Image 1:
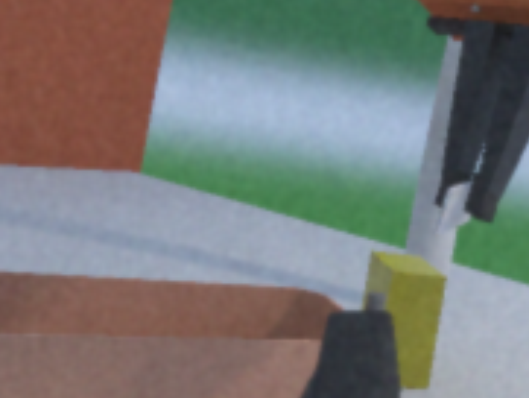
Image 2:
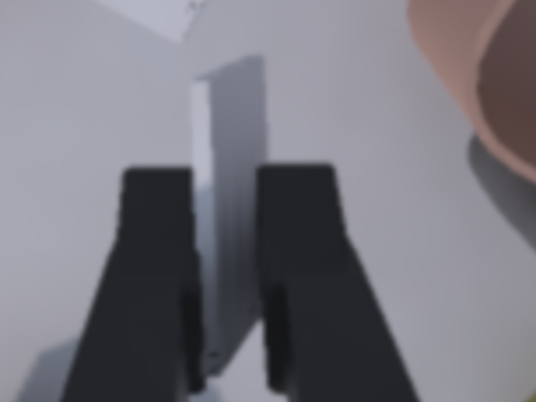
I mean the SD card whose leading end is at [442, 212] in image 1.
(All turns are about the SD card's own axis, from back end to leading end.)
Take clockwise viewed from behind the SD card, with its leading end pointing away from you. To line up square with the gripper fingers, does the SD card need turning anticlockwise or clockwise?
Clockwise

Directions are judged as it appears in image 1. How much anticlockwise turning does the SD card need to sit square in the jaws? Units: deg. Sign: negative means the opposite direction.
+17
